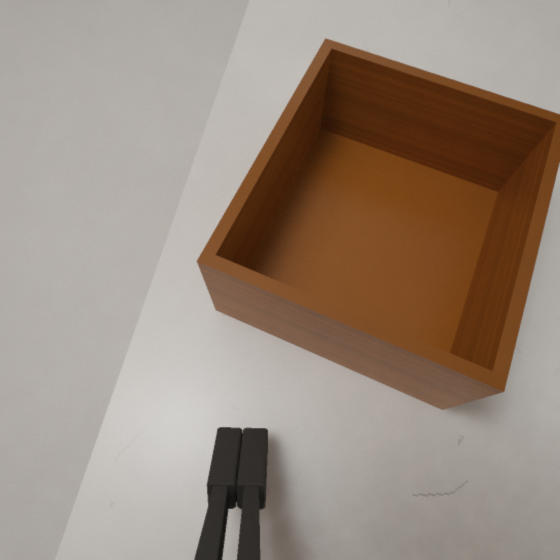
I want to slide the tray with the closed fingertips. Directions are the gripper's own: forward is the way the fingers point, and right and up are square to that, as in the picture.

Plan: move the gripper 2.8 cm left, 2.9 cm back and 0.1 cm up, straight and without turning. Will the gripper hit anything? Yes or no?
No
